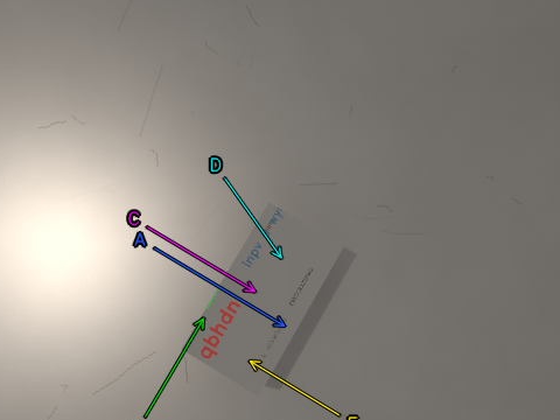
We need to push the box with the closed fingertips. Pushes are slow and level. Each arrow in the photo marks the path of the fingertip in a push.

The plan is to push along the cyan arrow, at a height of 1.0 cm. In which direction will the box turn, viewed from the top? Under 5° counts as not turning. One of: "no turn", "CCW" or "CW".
CW
